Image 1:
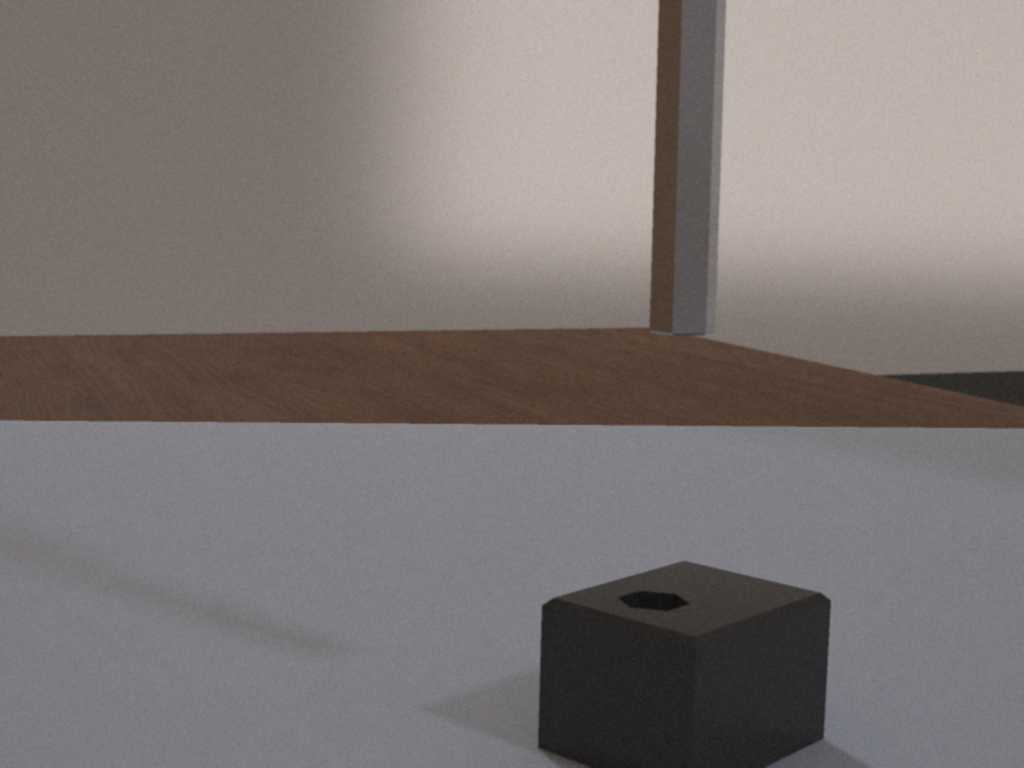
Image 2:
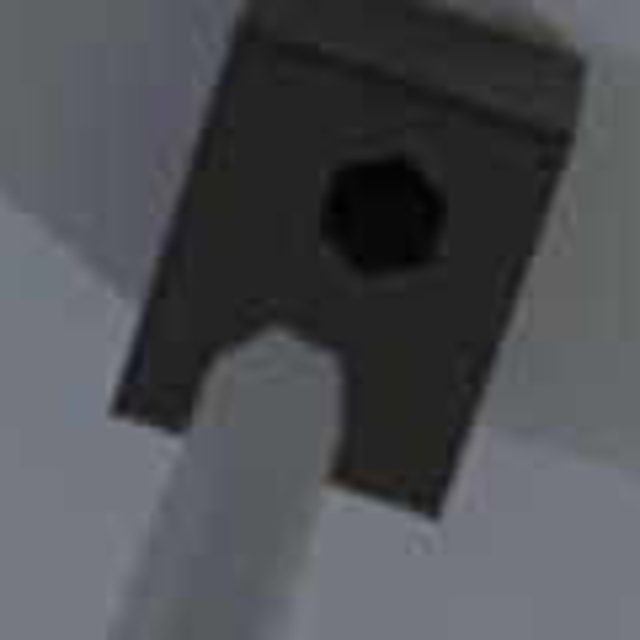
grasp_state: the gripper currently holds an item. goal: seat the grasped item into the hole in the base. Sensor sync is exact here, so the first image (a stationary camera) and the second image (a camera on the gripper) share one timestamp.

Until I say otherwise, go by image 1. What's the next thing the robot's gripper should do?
Twist the item 20 degrees clockwise, as seen from its rear end. Shift the item 2.4 mm to the left and 1.6 mm further from the camera. Then slide it straight in.
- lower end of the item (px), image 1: [682, 332]
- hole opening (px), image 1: [653, 600]
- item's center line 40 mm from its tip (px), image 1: [692, 20]
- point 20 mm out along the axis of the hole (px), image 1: [659, 455]
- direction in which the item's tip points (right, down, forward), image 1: [-0.02, 0.99, 0.13]
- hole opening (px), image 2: [383, 216]
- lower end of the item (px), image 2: [279, 391]
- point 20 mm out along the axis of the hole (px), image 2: [353, 311]
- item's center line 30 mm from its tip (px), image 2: [212, 592]
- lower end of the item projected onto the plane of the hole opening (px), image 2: [344, 206]
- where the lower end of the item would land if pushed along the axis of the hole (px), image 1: [671, 604]
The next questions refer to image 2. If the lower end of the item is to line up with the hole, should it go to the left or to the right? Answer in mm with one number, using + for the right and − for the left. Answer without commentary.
2.9
